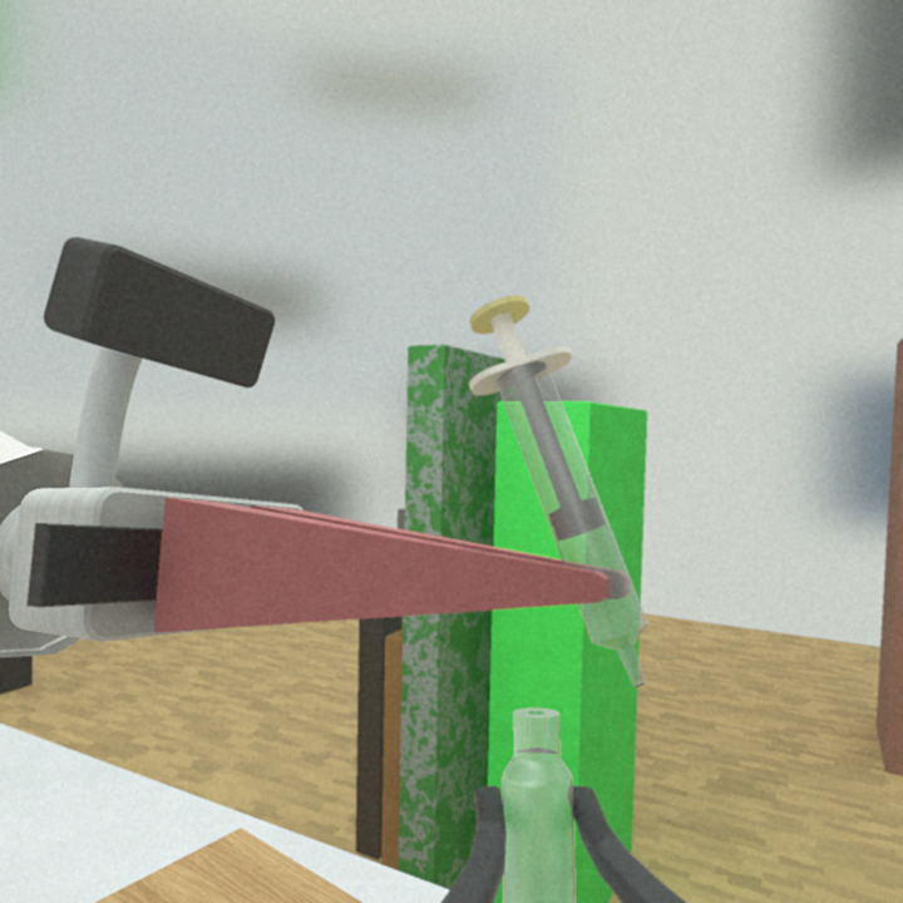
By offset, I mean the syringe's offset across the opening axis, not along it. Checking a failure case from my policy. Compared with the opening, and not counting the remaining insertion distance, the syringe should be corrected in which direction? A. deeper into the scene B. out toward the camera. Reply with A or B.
A
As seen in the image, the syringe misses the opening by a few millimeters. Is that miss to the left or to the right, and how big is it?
To the right, 22.3 mm
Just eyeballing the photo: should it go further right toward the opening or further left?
It should go further left.
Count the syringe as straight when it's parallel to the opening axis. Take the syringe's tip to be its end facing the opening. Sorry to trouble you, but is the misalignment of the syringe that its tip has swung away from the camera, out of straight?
No
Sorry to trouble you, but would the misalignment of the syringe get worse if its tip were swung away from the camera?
No
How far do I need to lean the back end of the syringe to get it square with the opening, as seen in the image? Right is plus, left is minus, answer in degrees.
19°
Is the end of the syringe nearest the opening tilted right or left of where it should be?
right
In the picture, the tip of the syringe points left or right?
right
